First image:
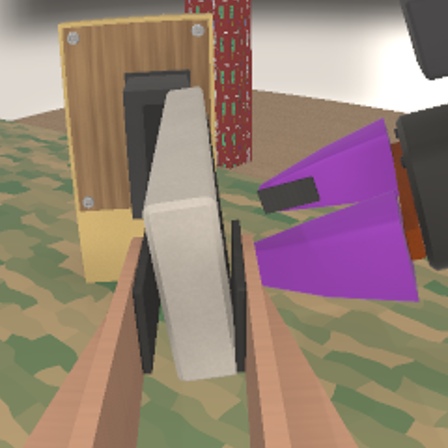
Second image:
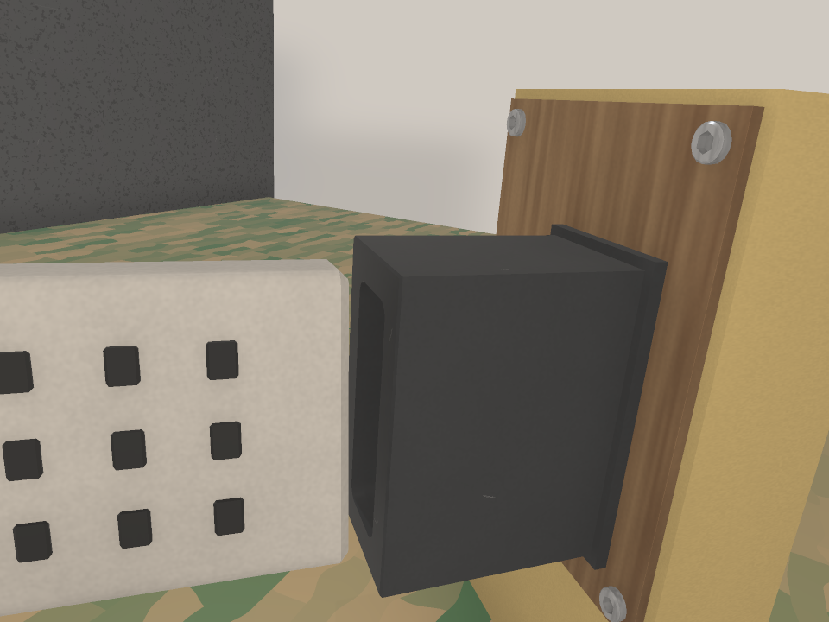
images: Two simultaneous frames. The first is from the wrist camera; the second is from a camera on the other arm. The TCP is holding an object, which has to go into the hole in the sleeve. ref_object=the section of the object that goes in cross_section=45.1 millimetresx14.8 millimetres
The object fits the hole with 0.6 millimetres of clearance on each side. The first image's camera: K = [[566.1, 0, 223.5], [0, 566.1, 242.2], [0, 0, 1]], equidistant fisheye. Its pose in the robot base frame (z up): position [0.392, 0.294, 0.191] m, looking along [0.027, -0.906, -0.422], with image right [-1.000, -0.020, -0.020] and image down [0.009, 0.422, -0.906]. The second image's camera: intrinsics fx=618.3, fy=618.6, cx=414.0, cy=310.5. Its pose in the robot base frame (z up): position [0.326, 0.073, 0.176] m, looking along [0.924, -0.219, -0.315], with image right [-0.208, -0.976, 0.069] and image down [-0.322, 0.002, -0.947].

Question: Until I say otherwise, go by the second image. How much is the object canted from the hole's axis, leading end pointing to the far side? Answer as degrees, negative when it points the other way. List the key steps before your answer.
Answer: If it were straight, the object would be seen about 78° from end-on
It's seen about 81° from end-on
Its rear end leans 81 - 78 = 3° to the far side, so its leading end points to the near side
=> -3

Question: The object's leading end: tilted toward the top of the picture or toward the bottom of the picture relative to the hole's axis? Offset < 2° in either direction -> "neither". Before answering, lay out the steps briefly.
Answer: Leading end at [341, 409]
30 mm back along its center line: [128, 427]
If it were straight, that would be at [127, 429]
The difference has a component of 2.7 px toward the top of the picture
At about 7.29 px/mm, that's 2.7 / 7.29 = 0.4 mm
Its rear end leans asin(0.4 / 30) = 1° that way, so its leading end points toward the bottom of the picture
=> neither

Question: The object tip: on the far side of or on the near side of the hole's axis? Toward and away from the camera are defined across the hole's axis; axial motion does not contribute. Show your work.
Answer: The second image: leading end at [341, 409], hole at [366, 411]
The first image: leading end at [191, 140], hole at [160, 155]
Let g be the gap along the axis, d the offset away from the second image's camera, and s the offset downward in the second image
s ≈ -0.8 mm
In the second image it looks 3.8 mm out along the axis: 0.97 g + 0.25 d = 3.8
In the first image it looks 13.4 mm across the axis (right is positive): -0.85 d + 0.53 s = 13.4
Solving: g = 8.1 mm, d = -16.3 mm
=> Near side

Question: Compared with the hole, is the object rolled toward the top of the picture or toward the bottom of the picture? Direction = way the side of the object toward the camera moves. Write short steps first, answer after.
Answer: Across its leading end, its midline runs from [341, 272] to [341, 532]
Matched to the hole, that would run from [343, 276] to [338, 524]
So it's rolled about 6° toward the top of the picture
=> Up

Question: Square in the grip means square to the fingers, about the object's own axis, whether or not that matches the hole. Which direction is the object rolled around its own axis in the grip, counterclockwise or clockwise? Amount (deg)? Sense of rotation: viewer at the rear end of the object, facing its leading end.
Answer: 7° counterclockwise

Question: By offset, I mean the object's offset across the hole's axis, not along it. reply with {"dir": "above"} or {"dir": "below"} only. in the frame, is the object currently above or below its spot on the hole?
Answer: {"dir": "above"}

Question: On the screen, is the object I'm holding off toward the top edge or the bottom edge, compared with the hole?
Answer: top
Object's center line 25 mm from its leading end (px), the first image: [192, 157]
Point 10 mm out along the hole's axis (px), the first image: [160, 162]
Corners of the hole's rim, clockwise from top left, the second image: [360, 277], [385, 304], [371, 544], [351, 493]
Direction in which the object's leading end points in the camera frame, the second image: [0.96, -0.04, 0.29]
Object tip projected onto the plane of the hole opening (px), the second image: [391, 404]
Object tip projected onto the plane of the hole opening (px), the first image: [190, 135]
